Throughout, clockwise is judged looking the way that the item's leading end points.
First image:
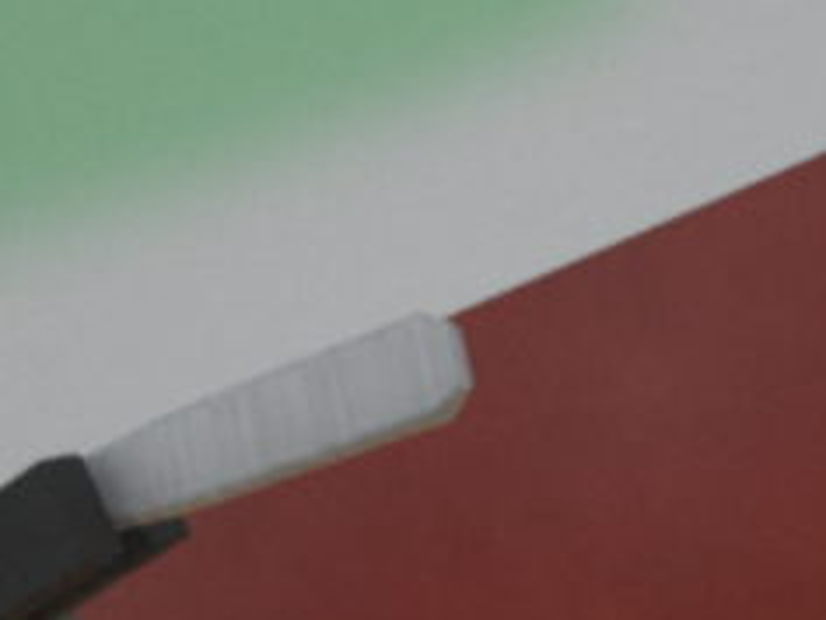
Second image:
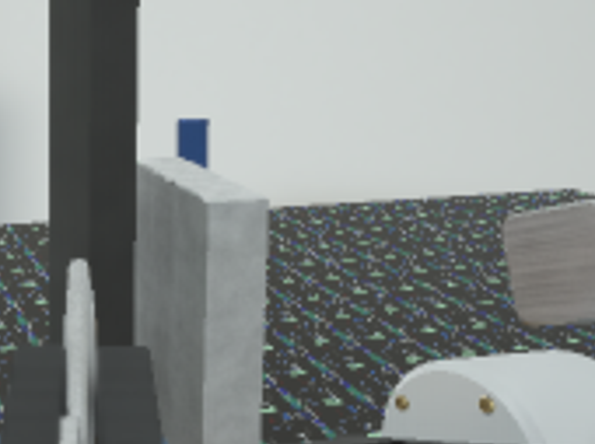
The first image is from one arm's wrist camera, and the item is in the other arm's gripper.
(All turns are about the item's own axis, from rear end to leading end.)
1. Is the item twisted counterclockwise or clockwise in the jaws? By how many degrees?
9 degrees counterclockwise

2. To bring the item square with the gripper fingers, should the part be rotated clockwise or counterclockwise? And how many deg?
9 degrees clockwise
